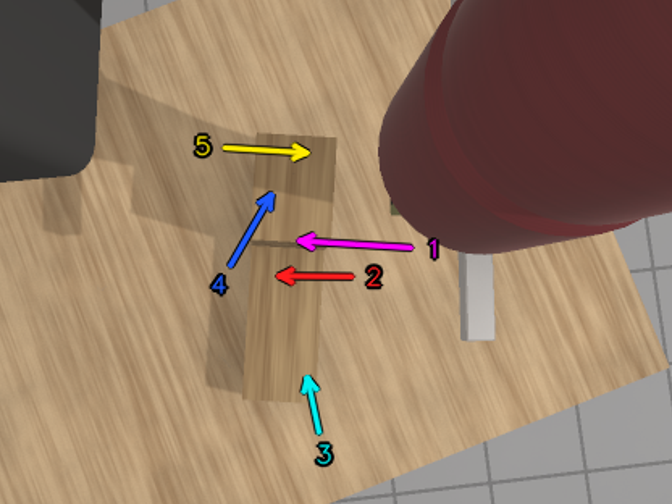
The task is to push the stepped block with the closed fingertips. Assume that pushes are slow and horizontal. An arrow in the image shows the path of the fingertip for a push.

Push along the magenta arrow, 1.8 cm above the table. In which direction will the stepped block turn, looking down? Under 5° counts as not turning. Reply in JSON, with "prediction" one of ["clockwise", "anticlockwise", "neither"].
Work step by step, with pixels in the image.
The push goes from [410, 247] to [300, 241].
In the image, it goes mostly left.
The center of mass is at [288, 240].
The push's line passes through the center of mass.
Pushing left, through the center of mass, slides it with almost no turn.
Answer: {"prediction": "neither"}
